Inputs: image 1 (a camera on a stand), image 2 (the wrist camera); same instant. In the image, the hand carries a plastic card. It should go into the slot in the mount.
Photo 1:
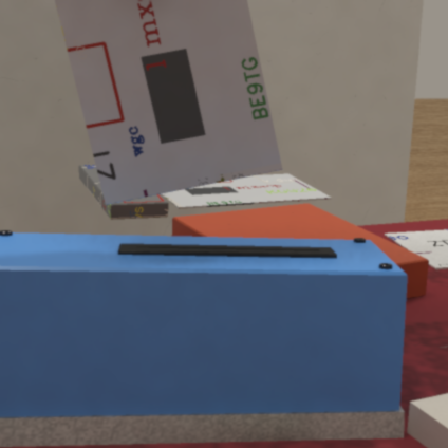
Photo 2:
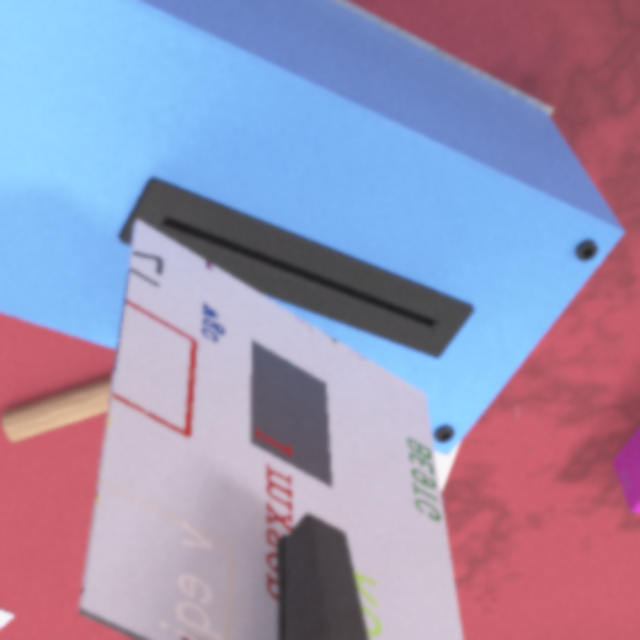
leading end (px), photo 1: (195, 187)
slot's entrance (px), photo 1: (229, 248)
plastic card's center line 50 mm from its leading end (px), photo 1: (157, 21)
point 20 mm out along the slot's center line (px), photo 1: (231, 183)
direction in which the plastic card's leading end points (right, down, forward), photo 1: [0.18, 0.96, 0.23]
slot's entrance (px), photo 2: (308, 278)
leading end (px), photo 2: (287, 312)
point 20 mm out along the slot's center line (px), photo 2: (337, 351)
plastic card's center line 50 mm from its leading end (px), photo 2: (292, 511)
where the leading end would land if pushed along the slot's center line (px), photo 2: (262, 245)
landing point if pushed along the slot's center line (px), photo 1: (193, 246)

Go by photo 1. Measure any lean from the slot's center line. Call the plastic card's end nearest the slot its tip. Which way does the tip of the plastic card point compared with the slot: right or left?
Right

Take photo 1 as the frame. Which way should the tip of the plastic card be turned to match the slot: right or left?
Left

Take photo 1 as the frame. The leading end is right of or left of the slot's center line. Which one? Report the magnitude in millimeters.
left, 10.7 mm

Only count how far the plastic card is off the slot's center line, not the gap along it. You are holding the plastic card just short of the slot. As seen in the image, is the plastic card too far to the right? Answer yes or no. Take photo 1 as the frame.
No

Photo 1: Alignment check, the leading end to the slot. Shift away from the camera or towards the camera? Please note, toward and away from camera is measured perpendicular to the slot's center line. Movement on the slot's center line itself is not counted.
towards

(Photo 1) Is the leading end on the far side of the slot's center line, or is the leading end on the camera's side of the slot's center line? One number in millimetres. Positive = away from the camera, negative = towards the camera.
2.2

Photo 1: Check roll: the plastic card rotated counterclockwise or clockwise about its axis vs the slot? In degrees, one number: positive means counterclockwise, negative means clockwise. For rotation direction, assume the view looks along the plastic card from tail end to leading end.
-4.5

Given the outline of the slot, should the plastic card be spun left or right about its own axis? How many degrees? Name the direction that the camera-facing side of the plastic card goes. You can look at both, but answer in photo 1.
right, 4.5°

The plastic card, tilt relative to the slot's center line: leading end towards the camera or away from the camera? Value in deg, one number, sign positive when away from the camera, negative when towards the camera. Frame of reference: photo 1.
0.8

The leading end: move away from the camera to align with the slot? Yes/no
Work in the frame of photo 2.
yes
